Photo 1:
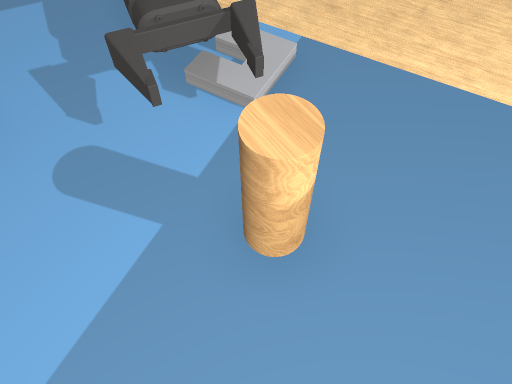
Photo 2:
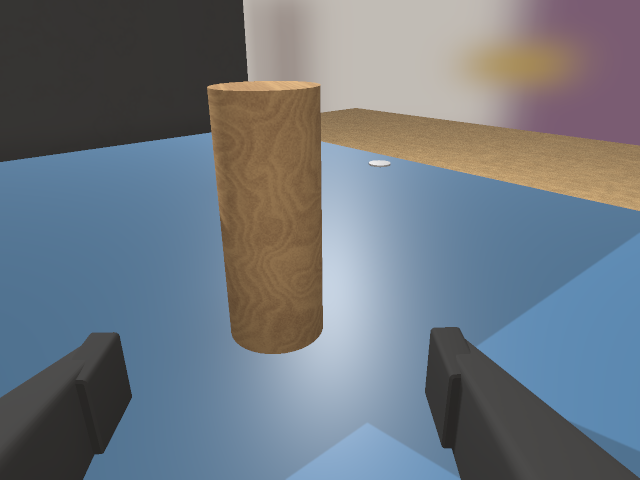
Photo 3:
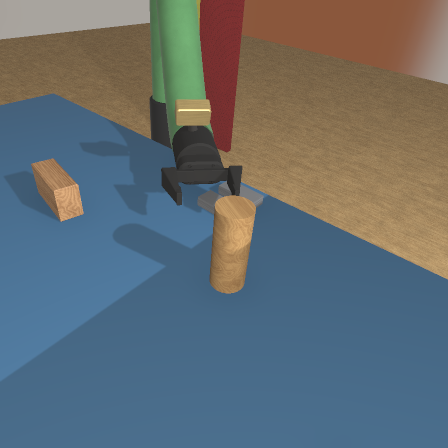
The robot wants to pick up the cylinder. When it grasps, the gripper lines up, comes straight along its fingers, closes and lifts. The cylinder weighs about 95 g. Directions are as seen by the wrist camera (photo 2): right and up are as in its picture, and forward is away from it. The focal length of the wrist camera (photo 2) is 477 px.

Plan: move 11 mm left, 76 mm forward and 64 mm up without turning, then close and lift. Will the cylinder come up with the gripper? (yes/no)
yes
